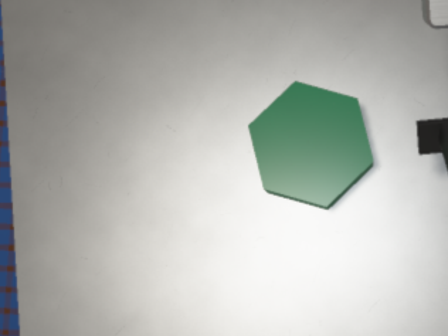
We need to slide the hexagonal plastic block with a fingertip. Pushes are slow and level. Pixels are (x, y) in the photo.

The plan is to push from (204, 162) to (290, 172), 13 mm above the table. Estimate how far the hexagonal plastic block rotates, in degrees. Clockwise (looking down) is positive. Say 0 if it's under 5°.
-15
